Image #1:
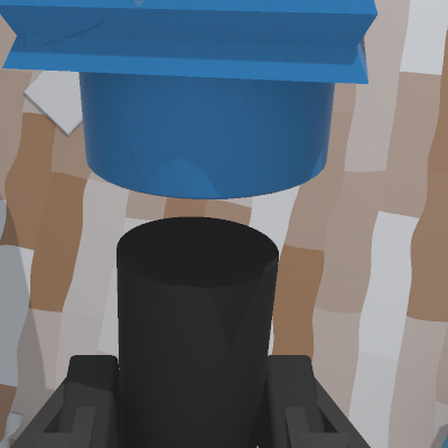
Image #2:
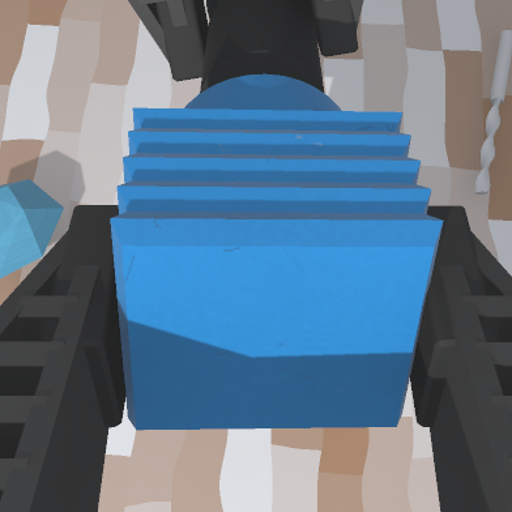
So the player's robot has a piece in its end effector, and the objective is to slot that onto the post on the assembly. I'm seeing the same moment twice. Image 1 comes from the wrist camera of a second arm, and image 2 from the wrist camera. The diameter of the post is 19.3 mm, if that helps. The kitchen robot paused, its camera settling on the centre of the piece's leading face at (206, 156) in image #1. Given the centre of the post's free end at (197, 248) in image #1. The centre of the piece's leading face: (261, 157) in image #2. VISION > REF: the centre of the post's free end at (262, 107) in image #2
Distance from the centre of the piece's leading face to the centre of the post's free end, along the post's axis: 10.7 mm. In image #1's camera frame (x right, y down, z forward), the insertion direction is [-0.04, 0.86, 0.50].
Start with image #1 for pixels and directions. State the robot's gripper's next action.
Swing the piece's back end 2° to the right, pivoting on its leading end. Shift the piece 2 mm toward the viewer. Then push it straight on.
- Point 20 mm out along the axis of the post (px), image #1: (206, 74)
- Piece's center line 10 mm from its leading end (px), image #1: (207, 63)
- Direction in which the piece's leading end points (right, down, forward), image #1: [0.00, 0.86, 0.51]
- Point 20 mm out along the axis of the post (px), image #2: (262, 185)
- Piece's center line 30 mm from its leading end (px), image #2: (271, 308)
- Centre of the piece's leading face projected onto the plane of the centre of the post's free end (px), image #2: (261, 118)
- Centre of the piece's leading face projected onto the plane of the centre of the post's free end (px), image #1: (201, 241)

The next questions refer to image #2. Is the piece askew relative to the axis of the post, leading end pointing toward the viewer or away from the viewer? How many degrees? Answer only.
Away, 1°
